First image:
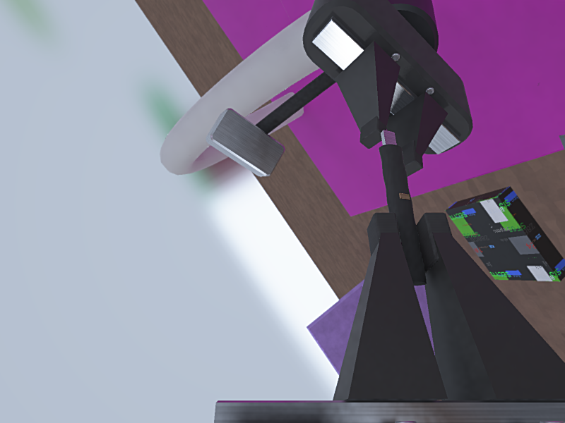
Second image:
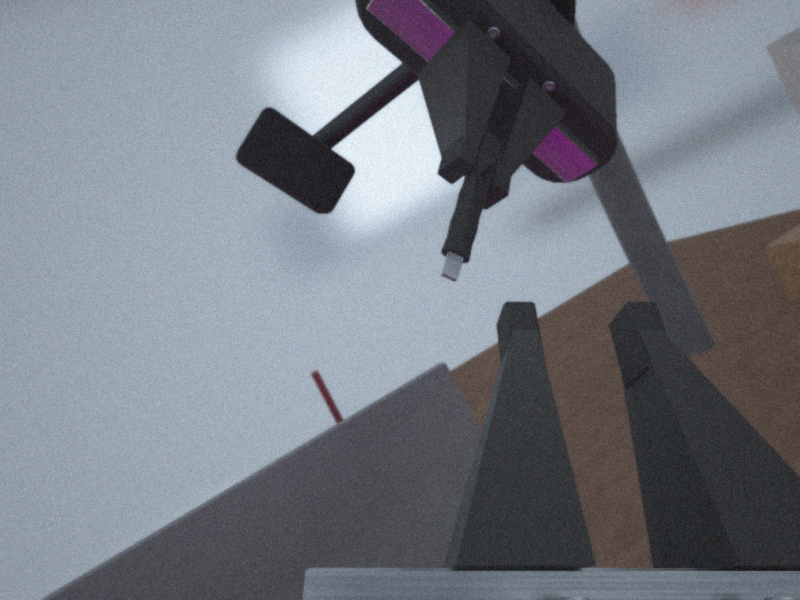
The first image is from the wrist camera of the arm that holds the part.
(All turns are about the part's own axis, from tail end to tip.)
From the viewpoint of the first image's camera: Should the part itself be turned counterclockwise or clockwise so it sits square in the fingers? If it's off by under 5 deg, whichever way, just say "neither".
counterclockwise
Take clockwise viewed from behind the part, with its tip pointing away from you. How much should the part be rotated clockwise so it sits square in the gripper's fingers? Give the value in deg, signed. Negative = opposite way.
-17.0
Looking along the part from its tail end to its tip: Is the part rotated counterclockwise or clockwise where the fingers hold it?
clockwise
